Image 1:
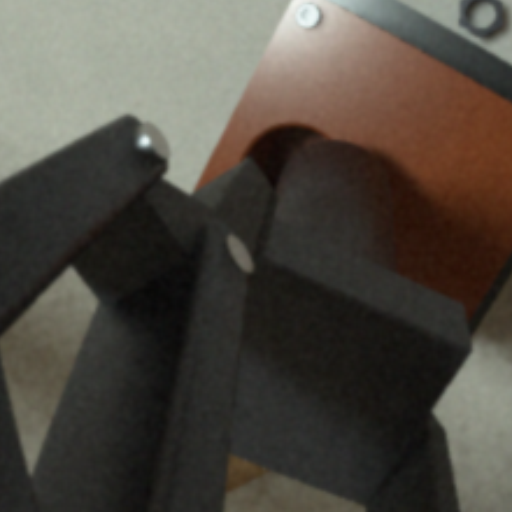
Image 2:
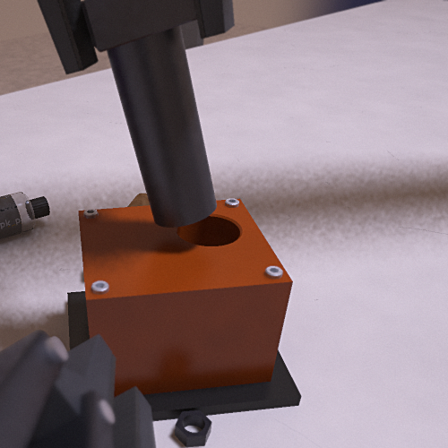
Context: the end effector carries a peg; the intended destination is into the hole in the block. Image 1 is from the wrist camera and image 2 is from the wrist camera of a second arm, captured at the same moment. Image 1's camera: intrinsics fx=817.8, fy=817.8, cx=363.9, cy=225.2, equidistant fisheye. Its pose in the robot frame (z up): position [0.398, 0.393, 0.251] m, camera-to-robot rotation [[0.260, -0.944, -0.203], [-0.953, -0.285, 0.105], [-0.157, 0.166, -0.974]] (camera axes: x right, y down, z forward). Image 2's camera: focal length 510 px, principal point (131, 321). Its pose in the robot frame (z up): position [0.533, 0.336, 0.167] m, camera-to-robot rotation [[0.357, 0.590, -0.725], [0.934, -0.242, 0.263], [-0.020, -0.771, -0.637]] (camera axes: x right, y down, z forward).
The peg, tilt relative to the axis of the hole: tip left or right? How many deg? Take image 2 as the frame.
16° right
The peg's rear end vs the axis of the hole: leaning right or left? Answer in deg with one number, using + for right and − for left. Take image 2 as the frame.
-16
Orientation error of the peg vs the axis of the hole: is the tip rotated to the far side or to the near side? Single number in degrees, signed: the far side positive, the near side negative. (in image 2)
-4
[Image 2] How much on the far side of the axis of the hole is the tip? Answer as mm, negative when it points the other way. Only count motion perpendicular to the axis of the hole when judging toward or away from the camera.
-8
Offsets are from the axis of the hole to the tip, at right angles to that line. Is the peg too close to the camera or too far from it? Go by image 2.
Too close
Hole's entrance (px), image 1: (292, 180)
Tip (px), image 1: (334, 193)
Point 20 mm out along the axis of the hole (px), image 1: (270, 190)
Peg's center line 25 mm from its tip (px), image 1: (329, 238)
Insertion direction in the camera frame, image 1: [0.16, -0.17, 0.97]
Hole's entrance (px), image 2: (208, 229)
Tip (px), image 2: (185, 212)
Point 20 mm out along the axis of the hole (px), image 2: (212, 185)
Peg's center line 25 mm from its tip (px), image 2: (170, 151)
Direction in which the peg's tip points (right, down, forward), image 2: [0.28, 0.80, 0.54]
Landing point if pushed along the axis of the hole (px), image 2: (183, 236)
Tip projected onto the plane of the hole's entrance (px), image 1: (343, 187)
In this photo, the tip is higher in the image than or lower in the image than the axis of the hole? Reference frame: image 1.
Lower
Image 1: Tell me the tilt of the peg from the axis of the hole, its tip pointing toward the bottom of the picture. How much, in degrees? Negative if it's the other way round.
-13
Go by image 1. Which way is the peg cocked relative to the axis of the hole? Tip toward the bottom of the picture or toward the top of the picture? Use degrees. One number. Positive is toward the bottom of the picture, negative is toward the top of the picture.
-13
